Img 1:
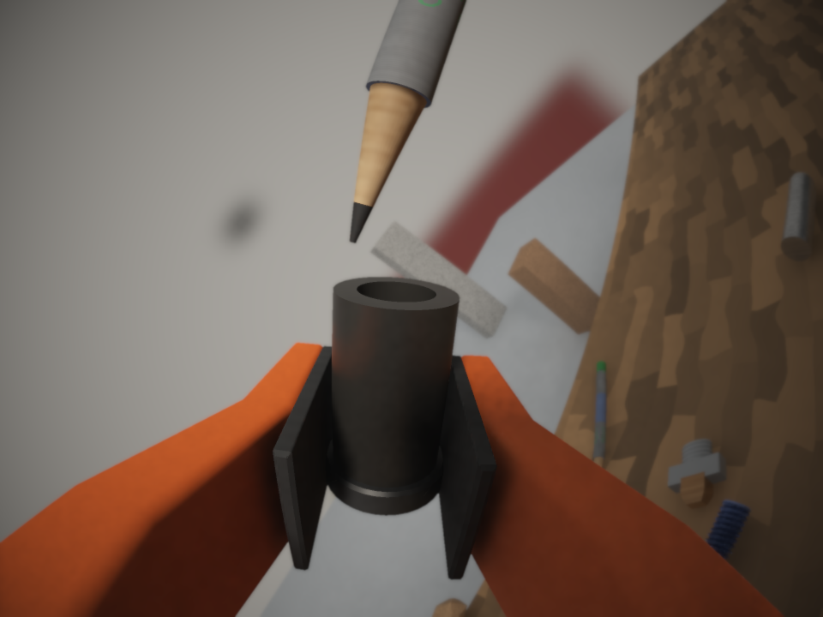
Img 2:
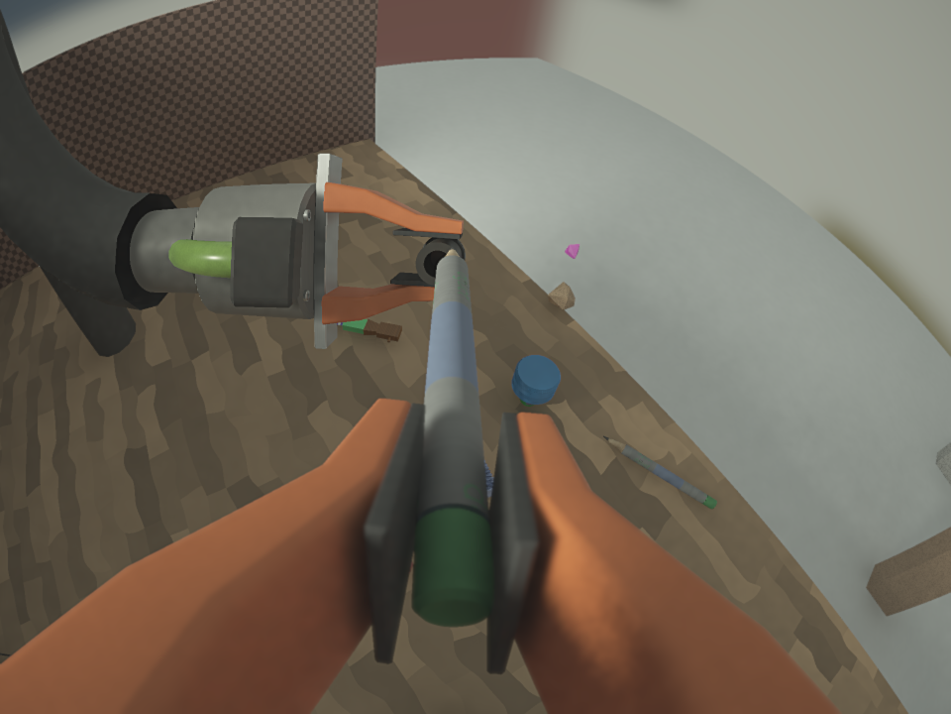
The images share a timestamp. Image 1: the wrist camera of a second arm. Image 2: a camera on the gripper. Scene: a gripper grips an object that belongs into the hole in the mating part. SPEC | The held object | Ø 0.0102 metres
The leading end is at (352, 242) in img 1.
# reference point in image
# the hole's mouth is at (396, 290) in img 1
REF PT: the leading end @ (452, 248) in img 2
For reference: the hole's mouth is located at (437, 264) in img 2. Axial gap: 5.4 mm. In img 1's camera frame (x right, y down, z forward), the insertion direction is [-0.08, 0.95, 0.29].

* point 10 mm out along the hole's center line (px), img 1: (402, 216)
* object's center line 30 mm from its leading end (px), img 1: (411, 58)
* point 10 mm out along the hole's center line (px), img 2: (434, 267)
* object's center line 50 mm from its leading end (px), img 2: (452, 304)
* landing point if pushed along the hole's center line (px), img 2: (453, 247)
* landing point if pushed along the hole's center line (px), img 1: (350, 278)
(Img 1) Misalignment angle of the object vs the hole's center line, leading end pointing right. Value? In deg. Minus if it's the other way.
-12.3
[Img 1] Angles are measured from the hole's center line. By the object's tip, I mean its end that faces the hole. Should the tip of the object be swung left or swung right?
It should be swung right.
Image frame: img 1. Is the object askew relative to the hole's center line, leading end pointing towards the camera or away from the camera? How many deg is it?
towards, 3.1 degrees
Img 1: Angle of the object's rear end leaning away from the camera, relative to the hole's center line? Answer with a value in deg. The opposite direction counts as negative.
3.1
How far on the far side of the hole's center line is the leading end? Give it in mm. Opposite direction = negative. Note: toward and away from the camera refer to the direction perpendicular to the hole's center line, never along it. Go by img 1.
6
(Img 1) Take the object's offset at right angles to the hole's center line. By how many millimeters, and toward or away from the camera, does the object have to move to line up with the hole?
6 mm toward the camera.
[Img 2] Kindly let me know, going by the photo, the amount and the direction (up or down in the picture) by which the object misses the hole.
Up, 7 mm
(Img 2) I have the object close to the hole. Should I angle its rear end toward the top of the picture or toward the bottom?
Top
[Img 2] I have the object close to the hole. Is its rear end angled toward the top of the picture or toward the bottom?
Bottom
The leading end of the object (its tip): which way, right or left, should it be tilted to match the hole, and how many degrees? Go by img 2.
Right, 2.9°
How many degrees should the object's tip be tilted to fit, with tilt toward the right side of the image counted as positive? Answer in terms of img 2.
2.9°
